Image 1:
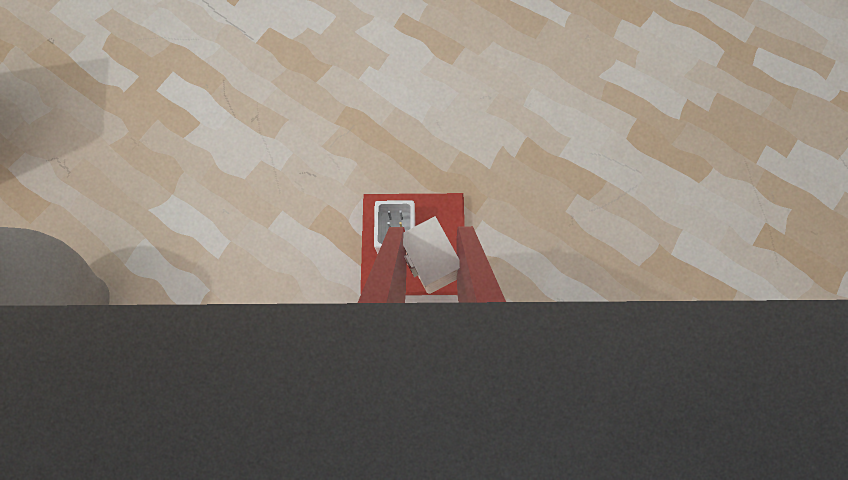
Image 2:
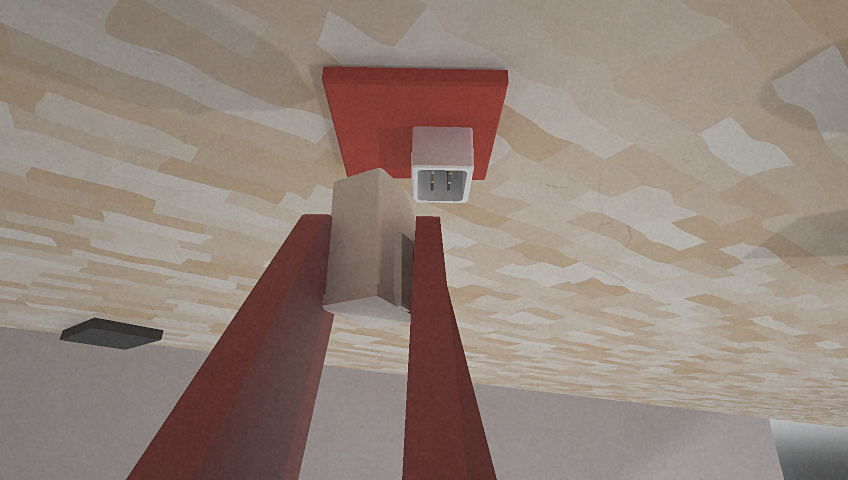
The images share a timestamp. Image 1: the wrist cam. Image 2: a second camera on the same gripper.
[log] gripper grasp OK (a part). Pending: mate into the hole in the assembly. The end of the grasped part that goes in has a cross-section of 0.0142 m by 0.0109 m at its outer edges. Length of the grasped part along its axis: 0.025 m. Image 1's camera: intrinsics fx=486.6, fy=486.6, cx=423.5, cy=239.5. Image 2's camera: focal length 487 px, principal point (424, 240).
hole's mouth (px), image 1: (394, 223)
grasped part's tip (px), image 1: (432, 267)
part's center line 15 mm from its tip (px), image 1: (431, 257)
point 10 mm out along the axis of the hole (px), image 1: (391, 214)
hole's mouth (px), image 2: (441, 186)
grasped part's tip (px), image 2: (376, 191)
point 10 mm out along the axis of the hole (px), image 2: (441, 224)
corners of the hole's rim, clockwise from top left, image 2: (417, 169), (467, 170), (462, 201), (417, 200)
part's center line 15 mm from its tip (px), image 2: (373, 262)
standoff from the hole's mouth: 12.0 mm
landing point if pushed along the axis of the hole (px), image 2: (379, 140)
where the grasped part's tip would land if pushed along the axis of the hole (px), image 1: (432, 274)

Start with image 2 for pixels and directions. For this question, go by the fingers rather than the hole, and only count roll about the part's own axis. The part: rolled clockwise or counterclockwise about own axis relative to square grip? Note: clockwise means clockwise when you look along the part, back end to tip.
counterclockwise

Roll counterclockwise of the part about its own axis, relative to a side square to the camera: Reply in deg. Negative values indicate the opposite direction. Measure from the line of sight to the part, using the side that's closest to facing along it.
32.6

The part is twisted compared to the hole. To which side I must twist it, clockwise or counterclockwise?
Clockwise

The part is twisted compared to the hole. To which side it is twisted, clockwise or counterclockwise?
Counterclockwise

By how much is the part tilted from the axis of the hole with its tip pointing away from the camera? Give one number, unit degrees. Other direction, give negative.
2.1

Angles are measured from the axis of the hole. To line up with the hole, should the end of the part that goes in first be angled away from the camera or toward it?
toward

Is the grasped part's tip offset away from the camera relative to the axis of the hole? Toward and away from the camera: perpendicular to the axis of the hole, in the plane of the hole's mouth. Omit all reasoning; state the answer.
no

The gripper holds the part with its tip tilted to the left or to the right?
The tip is tilted to the left.

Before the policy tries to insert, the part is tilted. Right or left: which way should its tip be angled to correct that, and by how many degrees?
Right, 1.7 degrees
